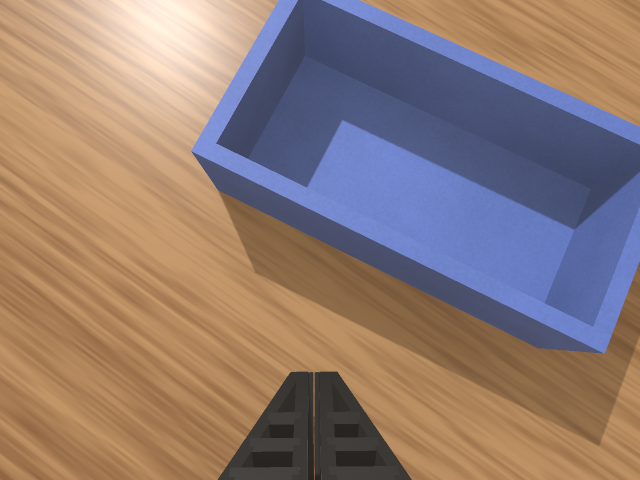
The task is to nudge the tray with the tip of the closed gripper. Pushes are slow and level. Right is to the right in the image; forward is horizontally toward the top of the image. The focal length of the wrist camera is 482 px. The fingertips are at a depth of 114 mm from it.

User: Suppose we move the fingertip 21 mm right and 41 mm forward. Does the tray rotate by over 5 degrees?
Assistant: No.

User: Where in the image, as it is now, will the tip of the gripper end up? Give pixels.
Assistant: (396, 214)

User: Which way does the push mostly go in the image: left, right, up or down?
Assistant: up

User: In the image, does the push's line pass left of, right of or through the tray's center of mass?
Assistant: Through it

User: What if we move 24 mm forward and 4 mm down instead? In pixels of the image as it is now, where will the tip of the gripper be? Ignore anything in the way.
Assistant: (314, 283)

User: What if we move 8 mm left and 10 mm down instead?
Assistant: (283, 380)

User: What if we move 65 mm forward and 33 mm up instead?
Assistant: (314, 53)
